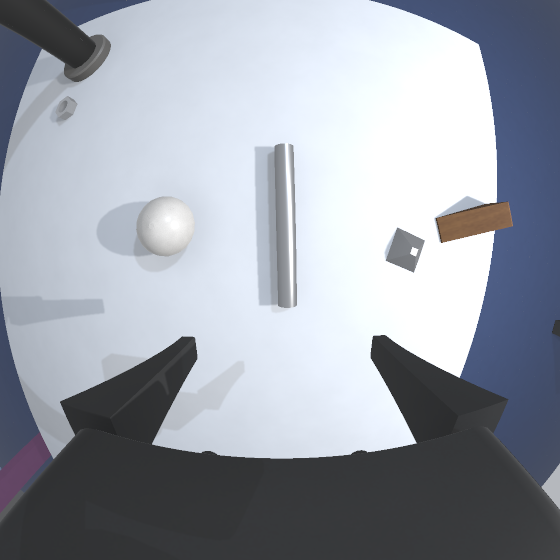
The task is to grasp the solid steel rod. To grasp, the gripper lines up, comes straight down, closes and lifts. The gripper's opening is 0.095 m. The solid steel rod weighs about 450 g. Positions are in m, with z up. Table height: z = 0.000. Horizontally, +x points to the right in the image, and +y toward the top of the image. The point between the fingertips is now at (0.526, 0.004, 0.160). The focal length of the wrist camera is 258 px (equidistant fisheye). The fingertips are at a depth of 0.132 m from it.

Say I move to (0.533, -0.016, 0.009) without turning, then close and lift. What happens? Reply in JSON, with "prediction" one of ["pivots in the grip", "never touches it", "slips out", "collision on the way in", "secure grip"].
{"prediction": "pivots in the grip"}

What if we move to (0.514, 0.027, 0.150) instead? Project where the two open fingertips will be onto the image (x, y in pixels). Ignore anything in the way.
(179, 302) and (349, 302)

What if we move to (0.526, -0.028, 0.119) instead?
(218, 363) and (348, 362)

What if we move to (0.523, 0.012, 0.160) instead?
(190, 333) and (368, 332)

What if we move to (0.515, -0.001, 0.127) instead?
(196, 333) and (338, 333)
